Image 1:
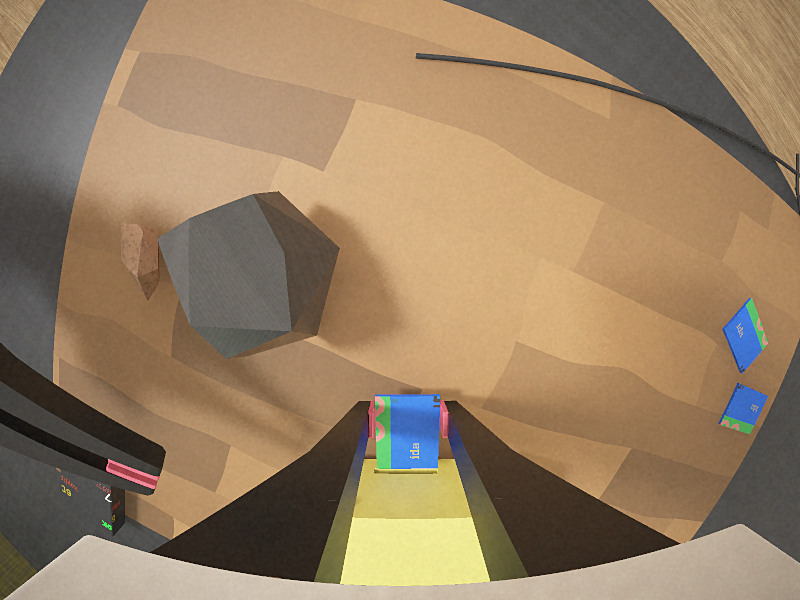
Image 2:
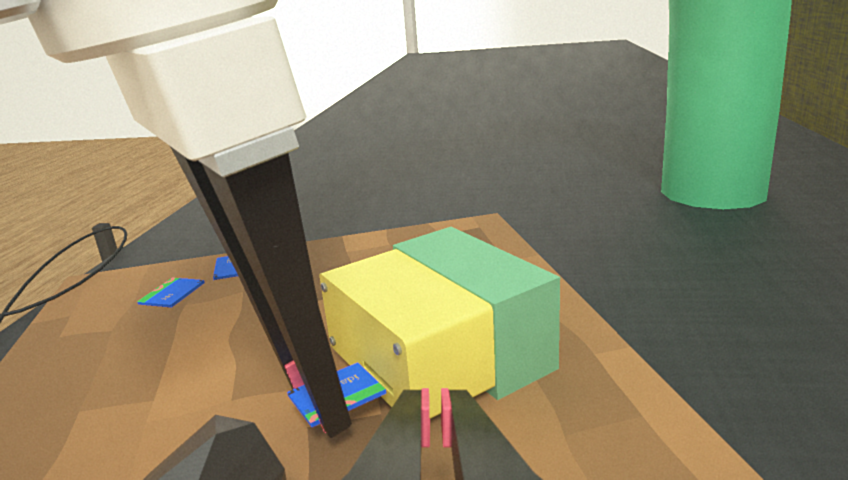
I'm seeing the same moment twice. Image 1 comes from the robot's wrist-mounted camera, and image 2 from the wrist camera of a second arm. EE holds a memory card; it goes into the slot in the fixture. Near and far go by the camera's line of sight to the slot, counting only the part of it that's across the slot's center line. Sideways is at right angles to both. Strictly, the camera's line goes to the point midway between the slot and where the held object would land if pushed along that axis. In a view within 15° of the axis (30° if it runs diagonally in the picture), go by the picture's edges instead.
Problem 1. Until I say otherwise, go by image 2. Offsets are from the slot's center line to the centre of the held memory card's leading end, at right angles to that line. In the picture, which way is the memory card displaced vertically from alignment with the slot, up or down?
Up
